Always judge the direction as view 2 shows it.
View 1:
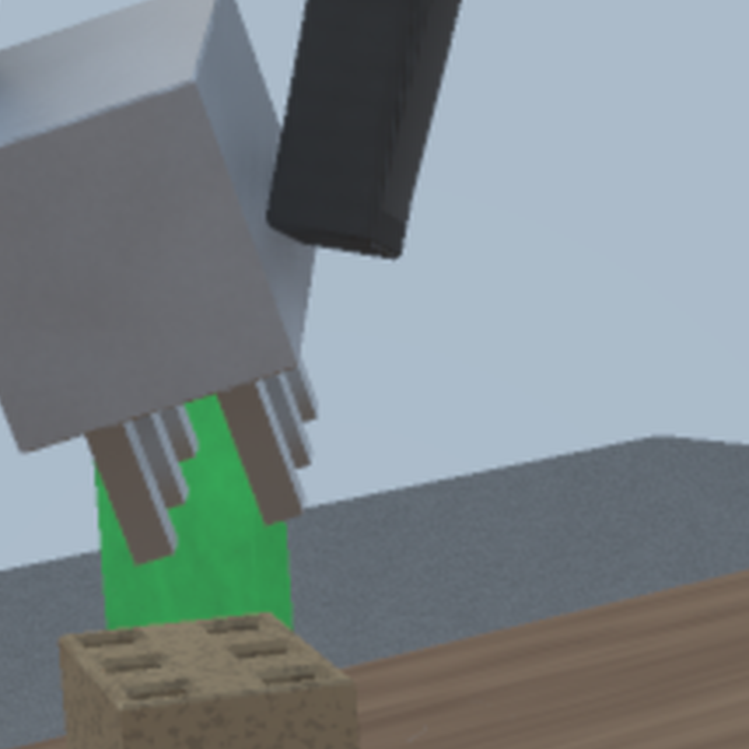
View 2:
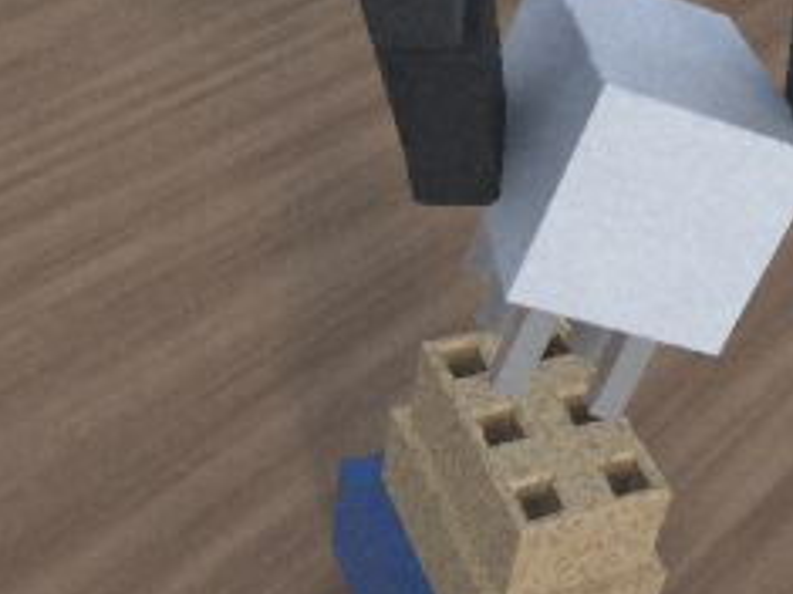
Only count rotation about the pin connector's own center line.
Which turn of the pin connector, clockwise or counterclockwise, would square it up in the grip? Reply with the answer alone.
clockwise
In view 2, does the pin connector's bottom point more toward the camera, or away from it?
away
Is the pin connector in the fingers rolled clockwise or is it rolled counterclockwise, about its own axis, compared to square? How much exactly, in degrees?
counterclockwise, 14°
